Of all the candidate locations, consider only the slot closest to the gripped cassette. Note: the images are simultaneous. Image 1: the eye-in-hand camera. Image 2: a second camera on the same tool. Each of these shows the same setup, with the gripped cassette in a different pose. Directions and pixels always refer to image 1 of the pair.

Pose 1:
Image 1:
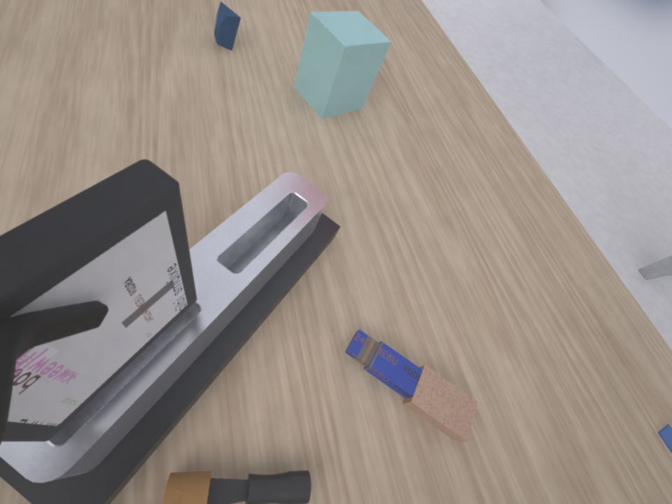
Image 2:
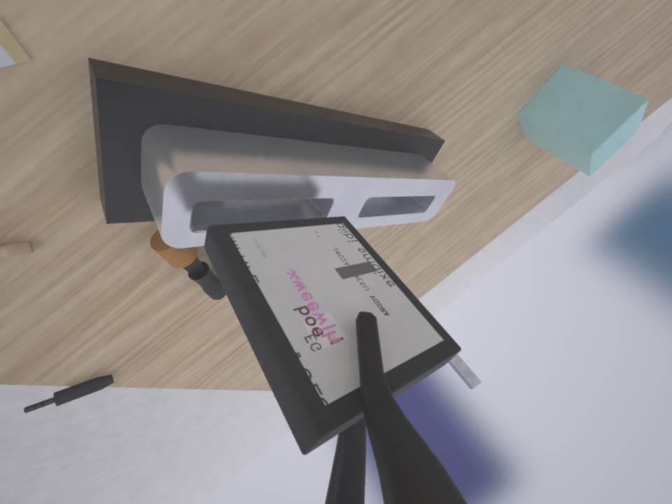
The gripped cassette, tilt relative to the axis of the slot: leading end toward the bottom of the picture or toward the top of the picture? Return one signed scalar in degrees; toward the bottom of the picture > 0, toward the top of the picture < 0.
0
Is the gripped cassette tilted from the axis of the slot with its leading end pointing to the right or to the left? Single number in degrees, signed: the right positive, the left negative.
0
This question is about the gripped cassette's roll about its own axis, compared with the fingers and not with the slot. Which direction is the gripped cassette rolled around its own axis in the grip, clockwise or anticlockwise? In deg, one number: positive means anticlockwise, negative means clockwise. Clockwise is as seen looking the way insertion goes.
-10
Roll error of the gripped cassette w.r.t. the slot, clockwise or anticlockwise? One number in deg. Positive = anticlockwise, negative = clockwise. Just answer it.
0

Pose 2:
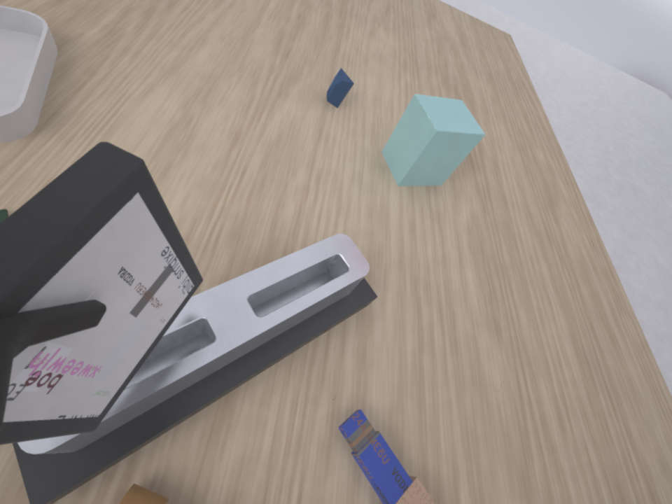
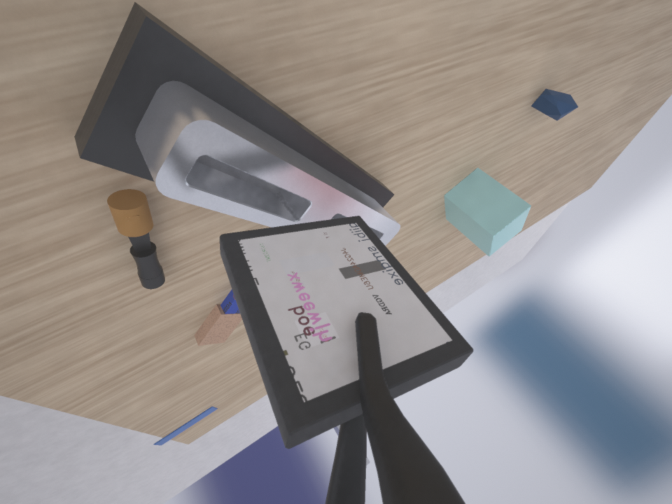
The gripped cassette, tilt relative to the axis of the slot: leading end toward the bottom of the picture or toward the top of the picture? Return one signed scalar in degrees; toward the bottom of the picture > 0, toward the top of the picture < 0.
-5
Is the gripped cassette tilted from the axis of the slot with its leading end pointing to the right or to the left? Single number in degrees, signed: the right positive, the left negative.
7
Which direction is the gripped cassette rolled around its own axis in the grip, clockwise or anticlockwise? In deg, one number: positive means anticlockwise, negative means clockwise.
0
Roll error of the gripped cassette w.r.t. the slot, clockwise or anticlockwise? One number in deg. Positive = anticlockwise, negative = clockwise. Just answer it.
32
